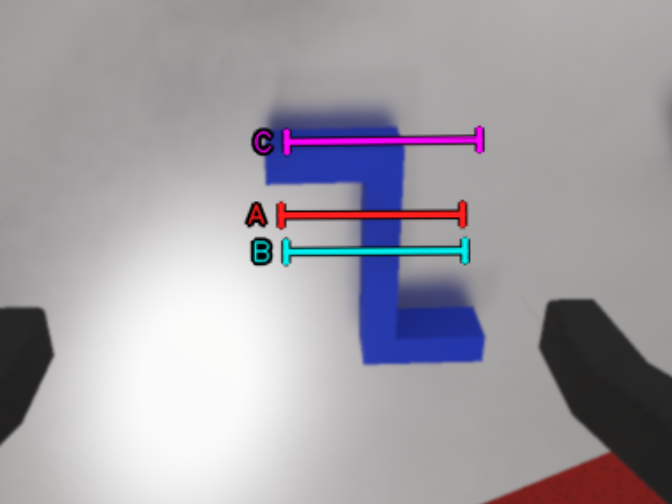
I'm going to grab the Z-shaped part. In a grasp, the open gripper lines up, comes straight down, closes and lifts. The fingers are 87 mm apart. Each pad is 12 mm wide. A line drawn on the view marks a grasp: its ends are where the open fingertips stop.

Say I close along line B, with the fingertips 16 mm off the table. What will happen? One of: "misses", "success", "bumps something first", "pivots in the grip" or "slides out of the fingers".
success
